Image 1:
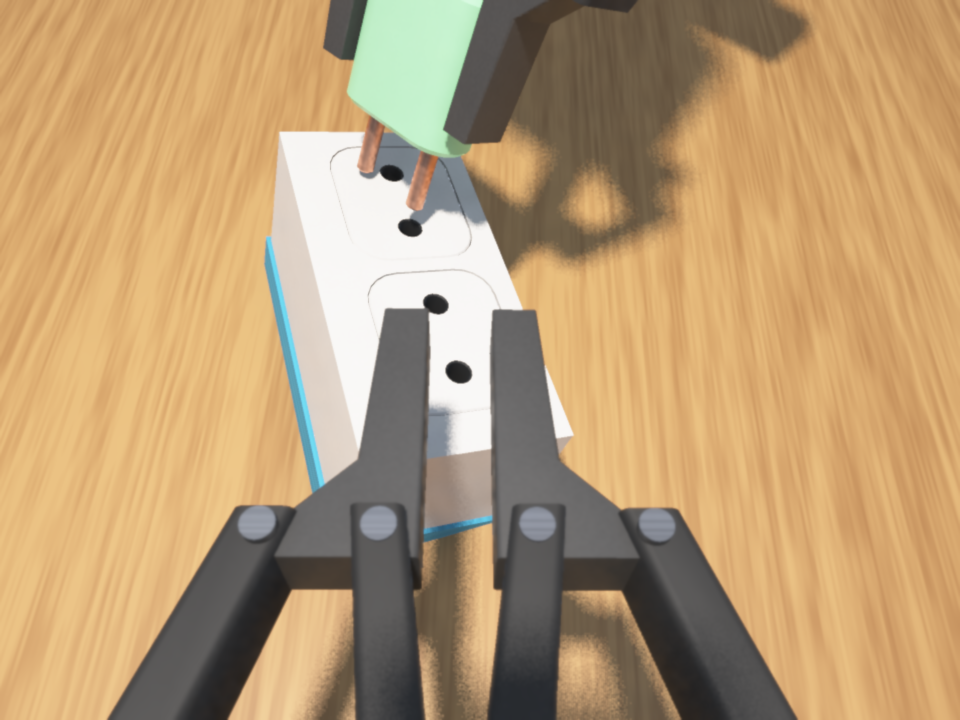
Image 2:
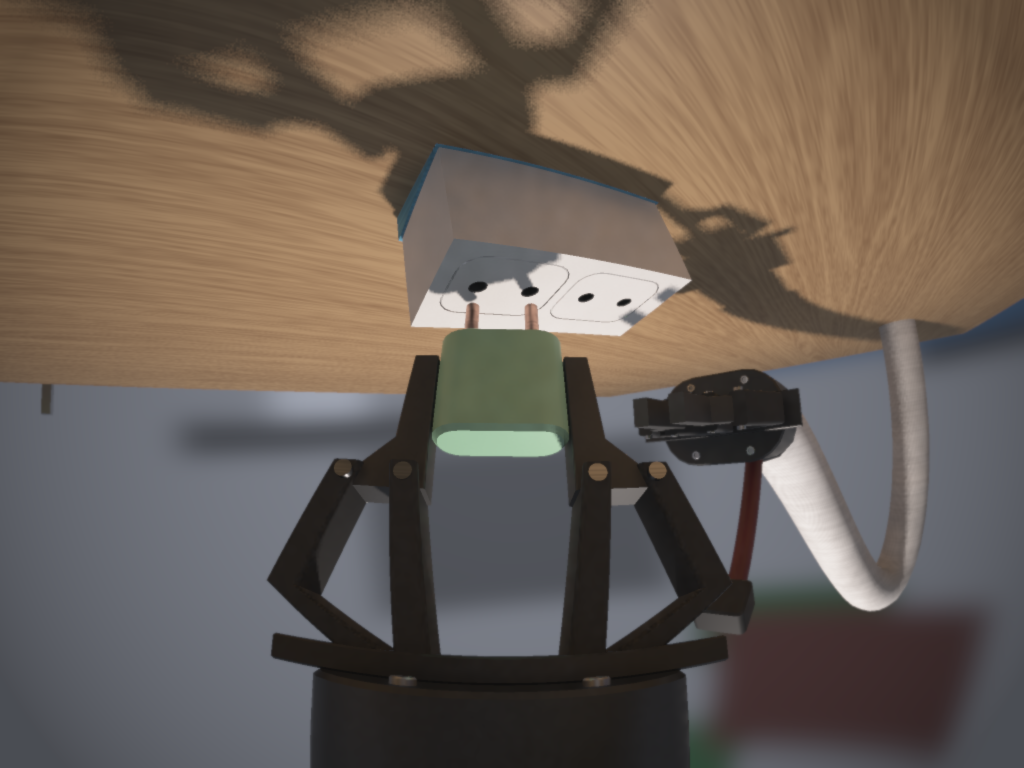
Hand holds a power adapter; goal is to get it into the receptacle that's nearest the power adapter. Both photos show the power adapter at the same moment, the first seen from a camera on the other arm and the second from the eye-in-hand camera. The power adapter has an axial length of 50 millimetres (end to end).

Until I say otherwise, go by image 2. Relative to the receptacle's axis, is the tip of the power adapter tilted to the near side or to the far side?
far side
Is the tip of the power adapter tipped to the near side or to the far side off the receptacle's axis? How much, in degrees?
far side, 17 degrees
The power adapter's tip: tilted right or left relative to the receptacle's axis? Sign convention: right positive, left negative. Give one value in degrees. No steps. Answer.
9
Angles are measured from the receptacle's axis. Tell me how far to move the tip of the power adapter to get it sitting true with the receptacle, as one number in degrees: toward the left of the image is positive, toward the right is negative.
9°
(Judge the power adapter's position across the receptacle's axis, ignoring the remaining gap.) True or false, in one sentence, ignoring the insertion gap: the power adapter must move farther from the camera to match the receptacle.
False, it must not move farther from the camera.
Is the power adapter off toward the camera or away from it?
away
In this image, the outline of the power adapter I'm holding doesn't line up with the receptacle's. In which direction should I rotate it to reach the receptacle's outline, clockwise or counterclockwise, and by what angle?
Clockwise, 23°.
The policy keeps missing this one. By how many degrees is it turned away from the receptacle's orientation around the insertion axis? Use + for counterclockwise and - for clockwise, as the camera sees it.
23°
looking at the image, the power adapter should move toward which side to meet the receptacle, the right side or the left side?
the right side
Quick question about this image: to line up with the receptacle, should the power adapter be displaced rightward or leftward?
It should be displaced rightward.
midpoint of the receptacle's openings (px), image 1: (400, 199)
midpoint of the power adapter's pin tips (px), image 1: (388, 188)
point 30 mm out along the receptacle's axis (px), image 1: (425, 103)
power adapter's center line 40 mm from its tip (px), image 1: (434, 24)
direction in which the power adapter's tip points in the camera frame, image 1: [-0.31, 0.78, 0.54]
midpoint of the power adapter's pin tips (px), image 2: (501, 306)
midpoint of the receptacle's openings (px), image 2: (504, 289)
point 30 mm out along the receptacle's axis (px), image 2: (524, 373)
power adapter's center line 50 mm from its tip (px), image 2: (500, 442)
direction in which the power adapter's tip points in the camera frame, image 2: [-0.01, -0.81, 0.58]
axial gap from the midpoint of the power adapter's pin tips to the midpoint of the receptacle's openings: 4.1 mm
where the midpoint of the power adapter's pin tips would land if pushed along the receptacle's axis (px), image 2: (499, 296)
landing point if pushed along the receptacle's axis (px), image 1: (385, 200)
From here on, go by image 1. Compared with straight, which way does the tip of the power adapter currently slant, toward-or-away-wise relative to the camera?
Toward the camera
